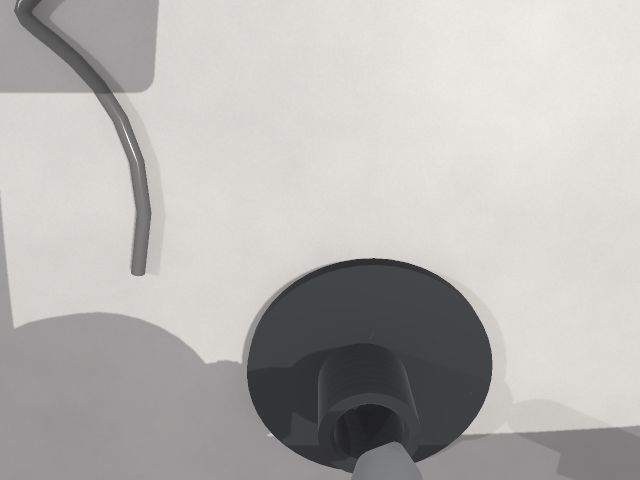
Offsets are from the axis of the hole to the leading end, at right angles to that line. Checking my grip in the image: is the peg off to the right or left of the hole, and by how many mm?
Right, 8 mm
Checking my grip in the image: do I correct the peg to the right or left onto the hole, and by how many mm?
Left, 8 mm
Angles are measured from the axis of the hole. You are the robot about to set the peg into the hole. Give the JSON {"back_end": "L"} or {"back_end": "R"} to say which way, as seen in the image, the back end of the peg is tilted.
{"back_end": "L"}
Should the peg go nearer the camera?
No
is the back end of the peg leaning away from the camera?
no
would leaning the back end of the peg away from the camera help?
yes
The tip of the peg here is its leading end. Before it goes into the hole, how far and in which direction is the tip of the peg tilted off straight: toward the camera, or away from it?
4.0° away from the camera
